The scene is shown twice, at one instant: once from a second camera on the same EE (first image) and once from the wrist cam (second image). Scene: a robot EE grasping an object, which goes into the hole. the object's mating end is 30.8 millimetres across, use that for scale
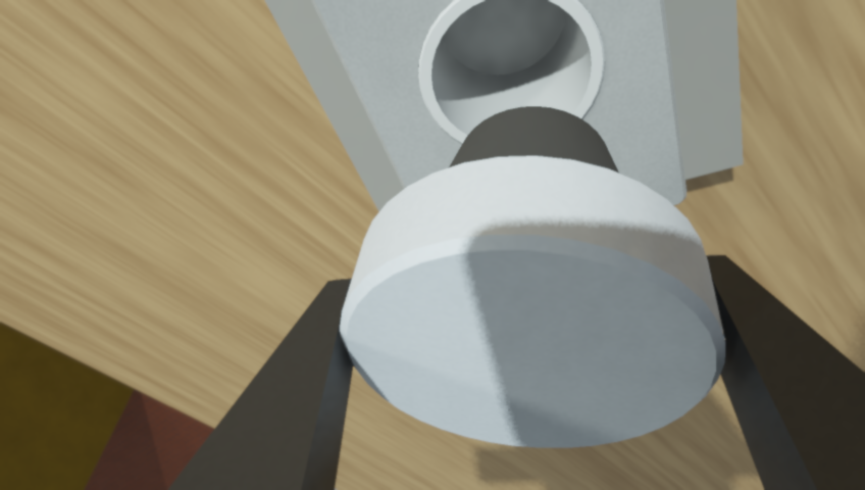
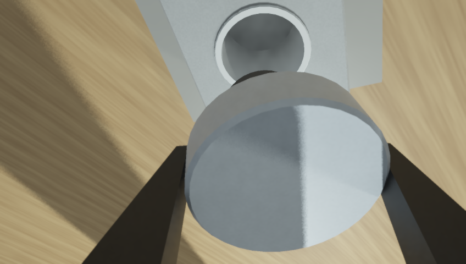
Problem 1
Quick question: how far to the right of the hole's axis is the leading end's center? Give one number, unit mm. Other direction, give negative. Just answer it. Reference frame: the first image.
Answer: 1.2

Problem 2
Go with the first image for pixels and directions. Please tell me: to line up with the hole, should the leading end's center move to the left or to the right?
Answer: left

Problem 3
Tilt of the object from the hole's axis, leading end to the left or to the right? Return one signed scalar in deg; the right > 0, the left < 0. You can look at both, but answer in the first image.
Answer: 7.8

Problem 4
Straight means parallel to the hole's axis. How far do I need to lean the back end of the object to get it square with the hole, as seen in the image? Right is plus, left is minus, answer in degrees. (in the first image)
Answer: 7.8°

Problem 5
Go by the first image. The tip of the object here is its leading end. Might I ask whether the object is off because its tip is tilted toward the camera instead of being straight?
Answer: Yes

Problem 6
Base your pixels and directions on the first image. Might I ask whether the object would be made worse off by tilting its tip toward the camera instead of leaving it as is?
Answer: Yes

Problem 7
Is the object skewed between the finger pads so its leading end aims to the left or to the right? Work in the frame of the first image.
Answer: right

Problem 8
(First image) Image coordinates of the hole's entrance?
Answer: [510, 76]

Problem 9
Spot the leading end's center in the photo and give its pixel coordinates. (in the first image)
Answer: [531, 169]

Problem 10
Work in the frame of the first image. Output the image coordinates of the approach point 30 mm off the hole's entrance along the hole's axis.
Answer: [522, 158]

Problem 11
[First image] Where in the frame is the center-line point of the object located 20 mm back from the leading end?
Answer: [526, 267]

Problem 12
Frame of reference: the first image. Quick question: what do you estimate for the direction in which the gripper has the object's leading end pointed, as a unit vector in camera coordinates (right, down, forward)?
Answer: [0.15, -0.73, 0.66]

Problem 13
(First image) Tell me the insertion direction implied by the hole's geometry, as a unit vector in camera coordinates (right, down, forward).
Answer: [0.04, -0.66, 0.75]

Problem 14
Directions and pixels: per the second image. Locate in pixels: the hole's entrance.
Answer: [262, 54]

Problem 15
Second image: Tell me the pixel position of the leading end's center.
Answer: [262, 106]

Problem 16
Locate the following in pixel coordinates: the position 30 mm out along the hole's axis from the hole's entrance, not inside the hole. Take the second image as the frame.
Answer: [265, 100]

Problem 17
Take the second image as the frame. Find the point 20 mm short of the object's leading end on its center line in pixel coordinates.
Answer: [274, 146]

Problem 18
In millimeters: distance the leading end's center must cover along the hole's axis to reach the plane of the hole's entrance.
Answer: 33.2 mm

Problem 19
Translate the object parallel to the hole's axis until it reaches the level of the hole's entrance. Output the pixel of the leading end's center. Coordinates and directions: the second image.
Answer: [259, 54]

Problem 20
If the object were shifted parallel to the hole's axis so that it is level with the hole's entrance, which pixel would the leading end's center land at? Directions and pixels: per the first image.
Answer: [516, 75]
